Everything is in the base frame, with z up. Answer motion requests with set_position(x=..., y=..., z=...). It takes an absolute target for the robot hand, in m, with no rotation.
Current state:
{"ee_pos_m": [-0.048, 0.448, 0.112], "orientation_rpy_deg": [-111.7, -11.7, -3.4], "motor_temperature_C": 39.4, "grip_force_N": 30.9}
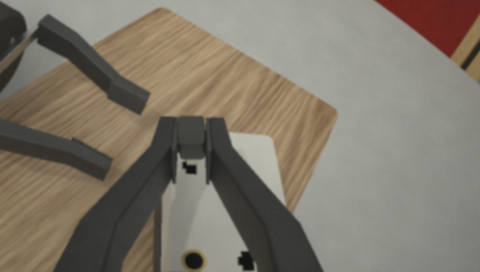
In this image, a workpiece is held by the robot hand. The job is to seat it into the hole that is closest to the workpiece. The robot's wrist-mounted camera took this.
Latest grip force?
30.9 N
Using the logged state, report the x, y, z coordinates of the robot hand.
[-0.048, 0.448, 0.112]
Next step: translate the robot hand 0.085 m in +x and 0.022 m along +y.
set_position(x=0.037, y=0.470, z=0.112)
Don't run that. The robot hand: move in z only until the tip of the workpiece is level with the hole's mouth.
set_position(x=-0.048, y=0.448, z=0.100)
